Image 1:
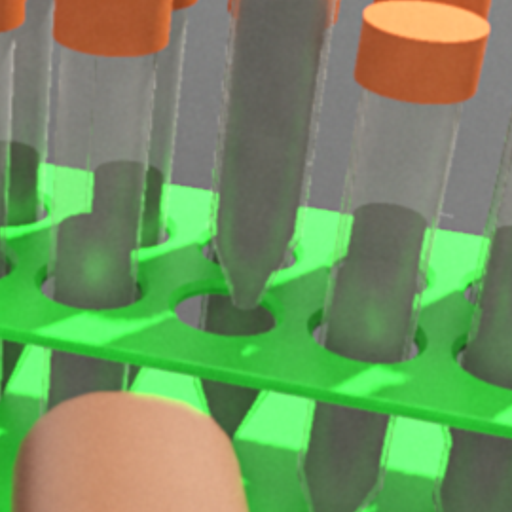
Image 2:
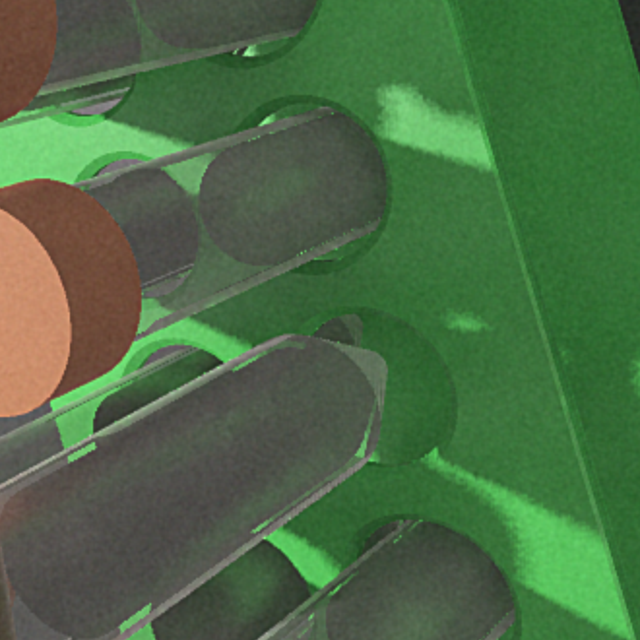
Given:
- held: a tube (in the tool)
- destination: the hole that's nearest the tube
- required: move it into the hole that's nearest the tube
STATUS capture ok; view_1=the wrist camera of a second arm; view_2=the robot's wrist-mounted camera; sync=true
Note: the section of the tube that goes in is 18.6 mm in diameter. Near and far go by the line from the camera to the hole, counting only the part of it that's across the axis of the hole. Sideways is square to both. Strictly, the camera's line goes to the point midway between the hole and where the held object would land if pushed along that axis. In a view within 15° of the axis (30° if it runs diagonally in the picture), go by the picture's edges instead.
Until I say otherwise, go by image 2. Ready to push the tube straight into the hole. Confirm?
Not yet. Shift the tube 2.5 mm toward the bottom of the picture and 5.0 mm to the far side. Then guide it straight in.
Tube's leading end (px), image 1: [245, 304]
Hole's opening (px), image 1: [226, 306]
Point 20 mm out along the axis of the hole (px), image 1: [237, 219]
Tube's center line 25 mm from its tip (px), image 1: [259, 191]
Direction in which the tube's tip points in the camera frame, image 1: [-0.04, 0.86, 0.51]
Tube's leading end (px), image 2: [369, 367]
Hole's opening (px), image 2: [364, 394]
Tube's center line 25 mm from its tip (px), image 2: [270, 430]
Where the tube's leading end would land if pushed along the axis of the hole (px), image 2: [381, 360]
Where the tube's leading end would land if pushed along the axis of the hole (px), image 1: [243, 318]
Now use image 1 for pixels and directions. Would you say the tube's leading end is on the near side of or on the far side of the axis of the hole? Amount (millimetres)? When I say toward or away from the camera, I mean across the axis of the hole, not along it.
4.1 mm to the near side
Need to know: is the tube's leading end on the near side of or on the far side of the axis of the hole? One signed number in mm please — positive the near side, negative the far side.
4.1
